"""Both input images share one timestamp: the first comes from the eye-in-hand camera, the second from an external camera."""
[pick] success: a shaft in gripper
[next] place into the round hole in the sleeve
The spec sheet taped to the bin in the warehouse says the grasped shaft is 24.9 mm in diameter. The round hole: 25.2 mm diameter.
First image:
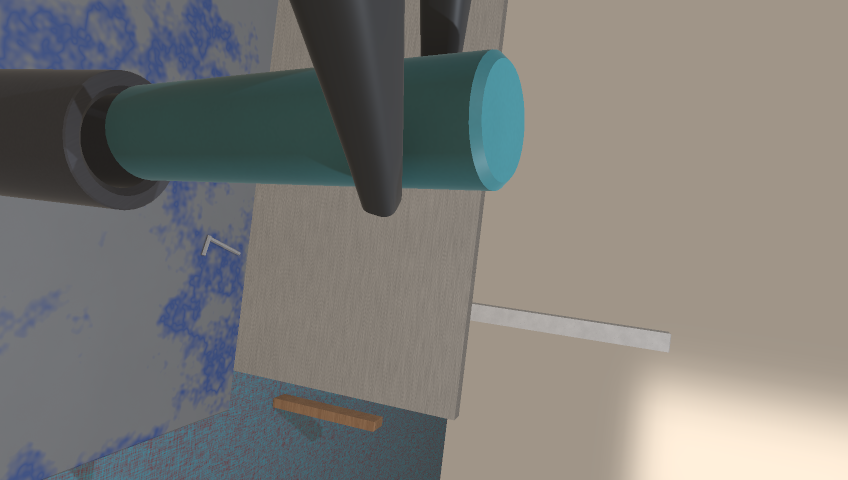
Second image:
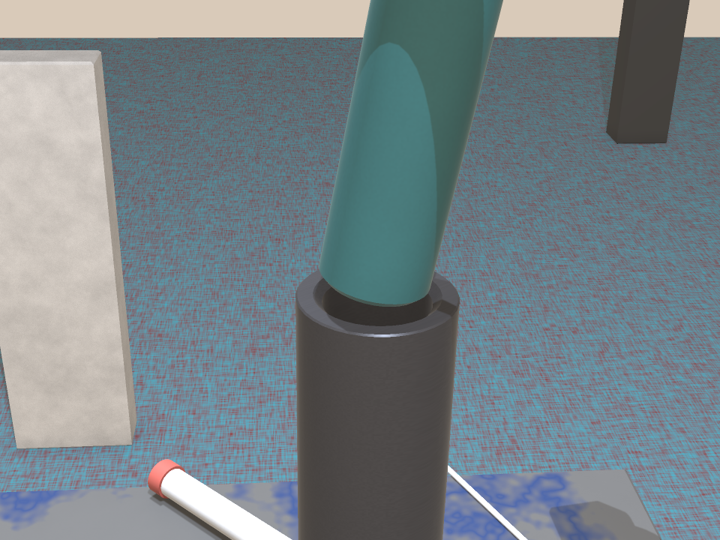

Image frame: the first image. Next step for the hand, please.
Tilt the shaft's back end 3° down in the image and 9° farther from the camera, pivoting on its leading end. Move the shaft 2.5 mm down in the image and 1.8 mm closer to the camera. Then slide it straight in.
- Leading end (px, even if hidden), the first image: [147, 133]
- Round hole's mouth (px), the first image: [128, 141]
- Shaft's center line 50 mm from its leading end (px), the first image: [288, 128]
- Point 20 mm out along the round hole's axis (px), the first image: [188, 145]
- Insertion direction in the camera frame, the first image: [-0.94, -0.11, 0.33]
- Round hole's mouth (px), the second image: [377, 294]
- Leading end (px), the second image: [373, 281]
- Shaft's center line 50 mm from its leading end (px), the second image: [422, 62]
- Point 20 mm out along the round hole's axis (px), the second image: [380, 212]
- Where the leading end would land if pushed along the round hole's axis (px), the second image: [372, 300]
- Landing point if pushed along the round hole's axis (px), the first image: [133, 132]
